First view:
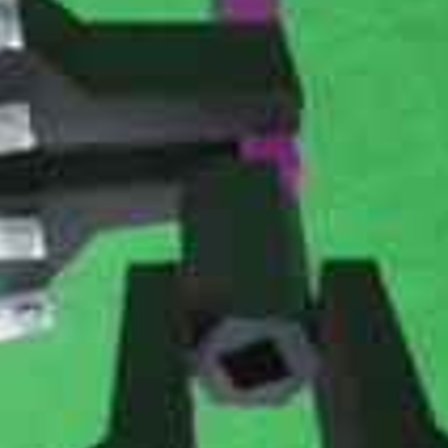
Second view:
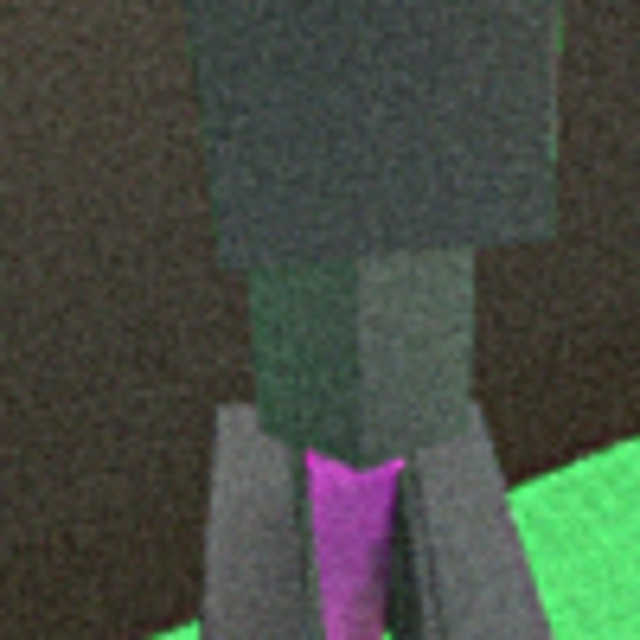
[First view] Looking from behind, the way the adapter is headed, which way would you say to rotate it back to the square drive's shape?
Clockwise.
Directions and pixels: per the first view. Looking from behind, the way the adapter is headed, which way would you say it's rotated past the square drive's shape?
Counterclockwise.
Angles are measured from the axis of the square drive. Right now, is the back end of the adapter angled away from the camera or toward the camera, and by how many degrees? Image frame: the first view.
Toward the camera, 4 degrees
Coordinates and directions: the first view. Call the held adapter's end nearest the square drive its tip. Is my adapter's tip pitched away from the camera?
Yes.
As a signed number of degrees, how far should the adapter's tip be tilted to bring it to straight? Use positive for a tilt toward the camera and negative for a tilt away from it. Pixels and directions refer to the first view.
+4°
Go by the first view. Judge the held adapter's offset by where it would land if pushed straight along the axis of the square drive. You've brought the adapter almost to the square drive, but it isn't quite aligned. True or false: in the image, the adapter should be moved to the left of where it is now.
False
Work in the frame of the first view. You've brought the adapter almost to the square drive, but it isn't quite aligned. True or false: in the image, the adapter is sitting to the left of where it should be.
True
